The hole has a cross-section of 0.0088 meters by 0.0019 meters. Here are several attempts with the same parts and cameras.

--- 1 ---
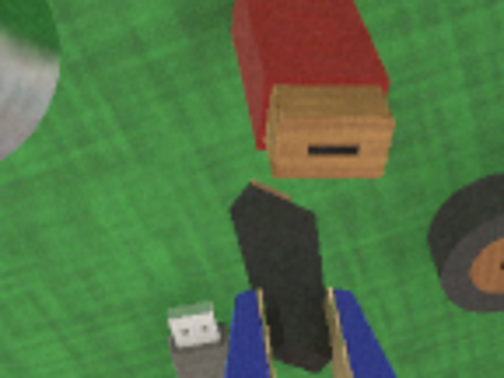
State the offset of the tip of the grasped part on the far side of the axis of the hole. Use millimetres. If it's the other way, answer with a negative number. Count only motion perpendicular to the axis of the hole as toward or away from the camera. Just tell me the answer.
1

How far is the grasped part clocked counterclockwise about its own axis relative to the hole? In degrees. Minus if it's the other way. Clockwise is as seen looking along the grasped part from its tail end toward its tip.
-29.0

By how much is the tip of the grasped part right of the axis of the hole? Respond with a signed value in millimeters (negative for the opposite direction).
-12

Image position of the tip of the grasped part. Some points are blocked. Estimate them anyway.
(268, 189)

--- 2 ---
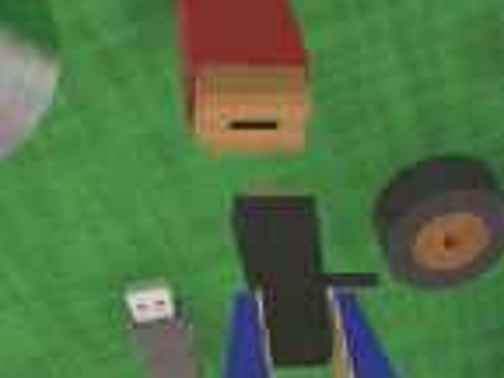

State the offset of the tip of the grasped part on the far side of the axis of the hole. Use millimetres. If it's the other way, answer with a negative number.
0

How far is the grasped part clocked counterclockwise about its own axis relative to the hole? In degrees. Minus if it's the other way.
0.0

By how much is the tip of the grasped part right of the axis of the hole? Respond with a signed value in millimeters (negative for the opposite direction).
0

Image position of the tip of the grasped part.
(268, 189)

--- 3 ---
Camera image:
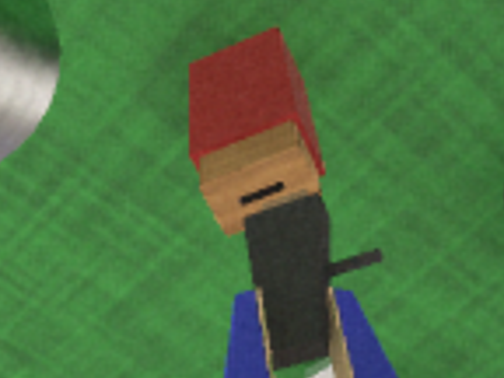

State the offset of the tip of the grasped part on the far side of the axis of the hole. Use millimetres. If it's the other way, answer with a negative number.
-6

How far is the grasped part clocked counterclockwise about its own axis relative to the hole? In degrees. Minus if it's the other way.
-0.9

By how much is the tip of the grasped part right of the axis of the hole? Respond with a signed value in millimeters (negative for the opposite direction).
4

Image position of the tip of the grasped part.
(285, 198)
